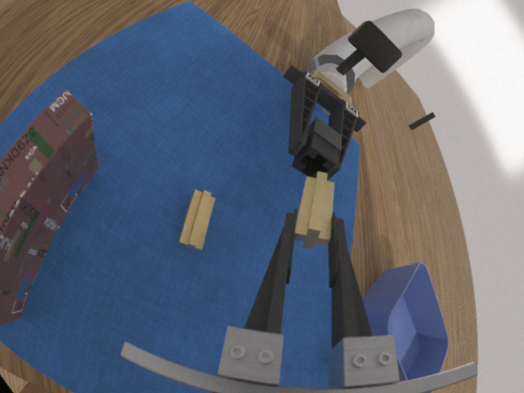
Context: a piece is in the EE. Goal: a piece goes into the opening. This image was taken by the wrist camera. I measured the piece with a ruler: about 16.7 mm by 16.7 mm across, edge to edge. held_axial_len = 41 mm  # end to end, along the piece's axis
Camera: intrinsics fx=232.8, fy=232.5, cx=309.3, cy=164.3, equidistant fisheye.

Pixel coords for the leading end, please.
x=319, y=183

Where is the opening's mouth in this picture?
x=314, y=165

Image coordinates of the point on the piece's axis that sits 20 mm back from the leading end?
x=315, y=207

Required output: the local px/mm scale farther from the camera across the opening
1.2

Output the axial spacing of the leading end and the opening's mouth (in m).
0.0204

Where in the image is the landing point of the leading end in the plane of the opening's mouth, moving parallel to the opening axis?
x=322, y=162

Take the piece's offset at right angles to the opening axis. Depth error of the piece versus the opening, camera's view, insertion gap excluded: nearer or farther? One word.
nearer

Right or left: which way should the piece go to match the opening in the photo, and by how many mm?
Left, 5.0 mm

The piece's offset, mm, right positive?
5.0 mm

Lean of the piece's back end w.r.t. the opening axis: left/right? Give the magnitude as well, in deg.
0°

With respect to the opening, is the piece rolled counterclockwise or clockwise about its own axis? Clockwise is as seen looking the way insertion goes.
Counterclockwise

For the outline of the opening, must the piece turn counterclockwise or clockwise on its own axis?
Clockwise

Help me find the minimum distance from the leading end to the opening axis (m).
0.0063
